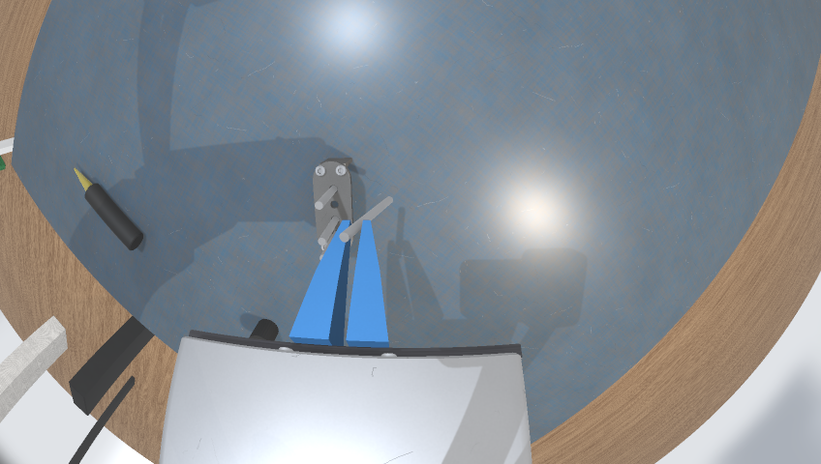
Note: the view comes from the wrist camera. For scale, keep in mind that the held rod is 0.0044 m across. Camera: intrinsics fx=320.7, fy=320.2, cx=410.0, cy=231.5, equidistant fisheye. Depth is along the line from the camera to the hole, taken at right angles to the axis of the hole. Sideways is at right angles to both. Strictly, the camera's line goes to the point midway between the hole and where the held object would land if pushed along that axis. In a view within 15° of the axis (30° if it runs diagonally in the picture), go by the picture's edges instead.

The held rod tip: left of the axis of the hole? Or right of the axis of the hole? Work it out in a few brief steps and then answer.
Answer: Tip at (389, 199), hole at (334, 204)
Gap along the axis ≈ 3.0 mm
Pushed straight in, it lands at (389, 198)
Its miss has a component of 47.4 px right
Scale that way ≈ 1.63 px/mm
Offset = 47.4 / 1.63 = 29.1 mm
So: Right
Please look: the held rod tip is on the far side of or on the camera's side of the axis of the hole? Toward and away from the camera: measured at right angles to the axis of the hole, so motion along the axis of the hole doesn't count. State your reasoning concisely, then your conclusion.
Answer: Tip at (389, 199), hole at (334, 204)
Gap along the axis ≈ 3.0 mm
Pushed straight in, it lands at (389, 198)
Its miss has a component of 29.6 px towards the camera
Scale that way ≈ 1.57 px/mm
Offset = 29.6 / 1.57 = 18.9 mm
So: Camera's side
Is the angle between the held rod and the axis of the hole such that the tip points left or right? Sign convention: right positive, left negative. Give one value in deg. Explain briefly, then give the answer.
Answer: Tip at (389, 199)
50 mm back along its center line: (357, 226)
If it were straight, that would be at (384, 229)
The difference has a component of 25.4 px left
At about 2.21 px/mm, that's 25.4 / 2.21 = 11.5 mm
Its tail end leans asin(11.5 / 50) = 13° that way, so its tip points right
So: 13
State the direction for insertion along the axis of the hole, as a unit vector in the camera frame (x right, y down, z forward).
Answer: [-0.02, -0.36, 0.93]
